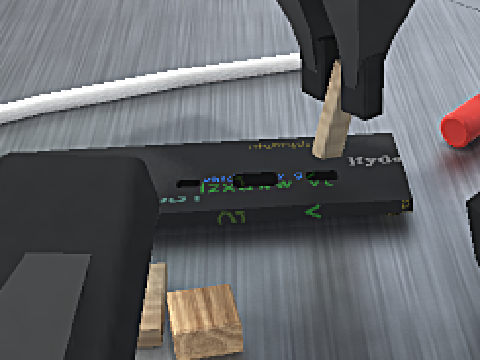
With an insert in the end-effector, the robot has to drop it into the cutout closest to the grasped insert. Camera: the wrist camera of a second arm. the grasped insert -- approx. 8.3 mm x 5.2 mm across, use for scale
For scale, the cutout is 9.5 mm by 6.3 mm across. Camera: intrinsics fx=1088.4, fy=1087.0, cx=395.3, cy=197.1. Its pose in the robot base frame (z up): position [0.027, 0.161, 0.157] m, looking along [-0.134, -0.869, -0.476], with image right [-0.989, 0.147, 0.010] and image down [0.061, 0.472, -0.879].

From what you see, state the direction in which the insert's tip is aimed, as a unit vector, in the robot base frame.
[0.24, -0.04, -0.97]
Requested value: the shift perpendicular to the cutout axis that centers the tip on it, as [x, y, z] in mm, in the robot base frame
[1.5, -1.2, 0.0]
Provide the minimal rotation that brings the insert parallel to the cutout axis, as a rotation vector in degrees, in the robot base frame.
[2, 14, 0]
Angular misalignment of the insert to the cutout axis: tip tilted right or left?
Left
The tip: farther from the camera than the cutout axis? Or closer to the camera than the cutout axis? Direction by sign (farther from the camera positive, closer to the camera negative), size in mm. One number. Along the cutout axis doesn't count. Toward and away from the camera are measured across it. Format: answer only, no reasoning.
-1.1
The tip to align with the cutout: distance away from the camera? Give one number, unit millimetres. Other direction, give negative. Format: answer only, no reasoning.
1.1
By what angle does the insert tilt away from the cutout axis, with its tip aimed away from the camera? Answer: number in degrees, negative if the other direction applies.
1
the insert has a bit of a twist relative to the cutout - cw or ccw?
ccw
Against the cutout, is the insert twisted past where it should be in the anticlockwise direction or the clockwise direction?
anticlockwise
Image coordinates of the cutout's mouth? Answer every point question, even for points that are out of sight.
[321, 175]
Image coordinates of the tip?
[326, 153]
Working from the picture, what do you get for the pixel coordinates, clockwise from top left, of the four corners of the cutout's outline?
[305, 172], [336, 170], [338, 179], [306, 181]
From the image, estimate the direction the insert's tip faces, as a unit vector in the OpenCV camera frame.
[-0.25, 0.85, 0.46]
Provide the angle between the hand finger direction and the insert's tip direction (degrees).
14 deg
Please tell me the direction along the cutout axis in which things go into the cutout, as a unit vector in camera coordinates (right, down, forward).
[-0.01, 0.88, 0.48]
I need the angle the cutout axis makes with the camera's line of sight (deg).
63 deg
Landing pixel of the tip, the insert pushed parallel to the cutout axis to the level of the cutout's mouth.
[327, 177]
